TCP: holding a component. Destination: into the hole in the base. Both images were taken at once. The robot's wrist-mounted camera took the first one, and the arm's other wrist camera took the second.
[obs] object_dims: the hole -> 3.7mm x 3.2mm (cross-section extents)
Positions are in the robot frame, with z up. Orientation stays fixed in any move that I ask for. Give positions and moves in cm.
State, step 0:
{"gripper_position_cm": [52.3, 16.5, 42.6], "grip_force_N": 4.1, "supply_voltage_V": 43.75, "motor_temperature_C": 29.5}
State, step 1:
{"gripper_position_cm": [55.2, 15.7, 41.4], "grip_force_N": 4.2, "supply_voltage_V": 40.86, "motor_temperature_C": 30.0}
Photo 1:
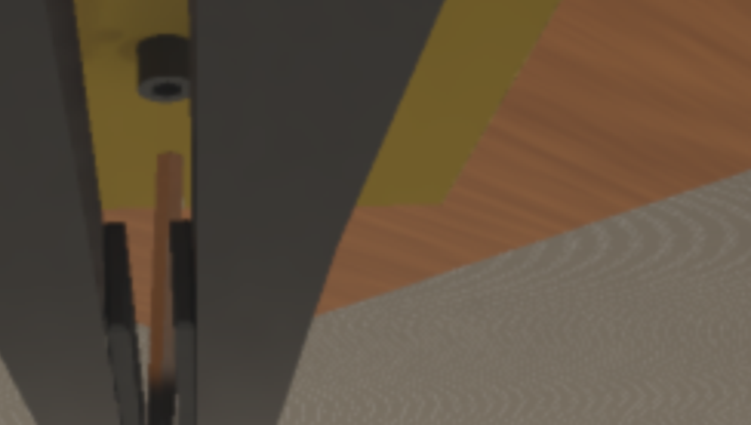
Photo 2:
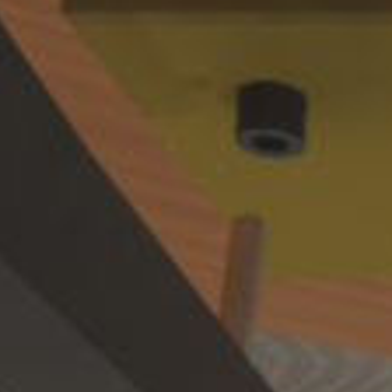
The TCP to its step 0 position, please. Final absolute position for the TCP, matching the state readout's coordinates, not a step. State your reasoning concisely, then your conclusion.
Now at [55.2, 15.7, 41.4]
Move by [-2.9, 0.8, 1.2]
x: 55.2 - 2.9 = 52.3
y: 15.7 + 0.8 = 16.5
z: 41.4 + 1.2 = 42.6
Answer: [52.3, 16.5, 42.6]
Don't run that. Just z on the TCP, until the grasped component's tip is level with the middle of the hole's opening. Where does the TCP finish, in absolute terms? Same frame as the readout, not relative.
[55.2, 15.7, 40.4]
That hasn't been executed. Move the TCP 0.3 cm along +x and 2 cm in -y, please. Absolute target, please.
[55.5, 13.7, 41.4]
